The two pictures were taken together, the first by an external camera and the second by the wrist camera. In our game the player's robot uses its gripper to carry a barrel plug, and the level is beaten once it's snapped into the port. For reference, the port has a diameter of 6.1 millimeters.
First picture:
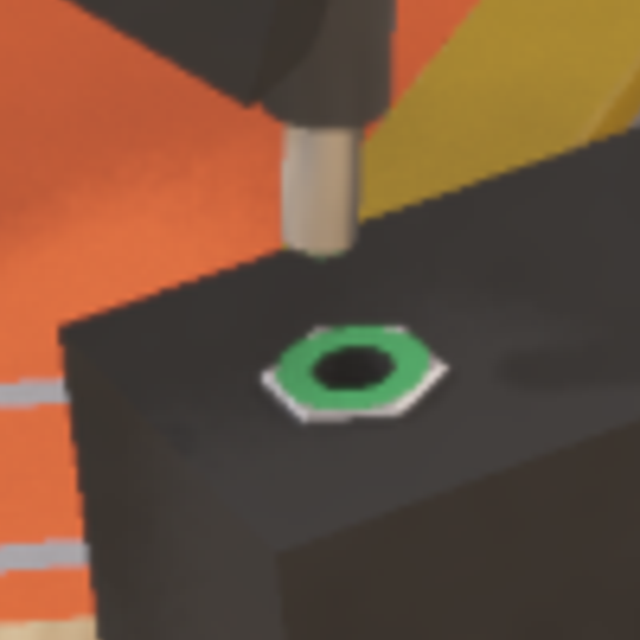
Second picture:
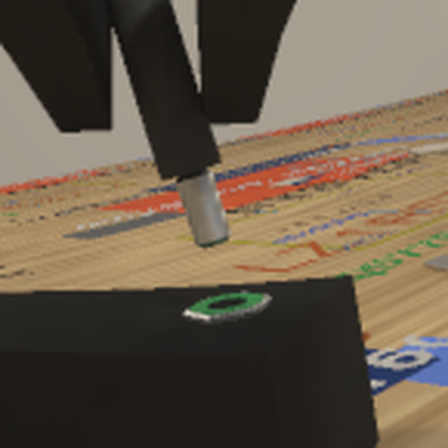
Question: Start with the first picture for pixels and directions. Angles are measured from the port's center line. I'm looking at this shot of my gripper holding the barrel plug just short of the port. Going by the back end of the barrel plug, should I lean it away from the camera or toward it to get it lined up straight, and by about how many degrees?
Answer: Toward the camera, 4°
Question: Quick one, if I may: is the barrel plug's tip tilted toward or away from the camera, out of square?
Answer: Toward
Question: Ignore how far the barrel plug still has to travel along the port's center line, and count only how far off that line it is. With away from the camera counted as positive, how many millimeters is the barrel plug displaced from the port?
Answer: 1 mm
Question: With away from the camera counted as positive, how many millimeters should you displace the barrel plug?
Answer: -1 mm
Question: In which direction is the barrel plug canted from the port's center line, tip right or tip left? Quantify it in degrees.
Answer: 8 deg left
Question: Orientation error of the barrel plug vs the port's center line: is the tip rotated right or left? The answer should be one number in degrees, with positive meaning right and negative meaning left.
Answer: -8
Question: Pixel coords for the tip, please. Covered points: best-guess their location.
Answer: [319, 245]
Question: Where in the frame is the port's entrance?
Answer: [353, 368]
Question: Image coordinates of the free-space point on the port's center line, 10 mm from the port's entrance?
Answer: [341, 247]
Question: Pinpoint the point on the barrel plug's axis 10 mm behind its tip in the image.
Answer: [324, 116]
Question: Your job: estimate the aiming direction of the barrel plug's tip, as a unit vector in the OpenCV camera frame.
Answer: [-0.06, 0.92, 0.38]
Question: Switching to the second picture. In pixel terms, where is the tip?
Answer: [215, 244]
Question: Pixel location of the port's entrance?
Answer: [227, 303]
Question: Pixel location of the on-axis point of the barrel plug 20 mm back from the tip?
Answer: [172, 112]
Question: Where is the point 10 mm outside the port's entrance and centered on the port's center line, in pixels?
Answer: [215, 238]
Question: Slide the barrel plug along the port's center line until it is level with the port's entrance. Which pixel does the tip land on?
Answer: [226, 306]
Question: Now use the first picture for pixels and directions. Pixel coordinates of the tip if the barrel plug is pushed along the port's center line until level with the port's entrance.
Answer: [330, 360]
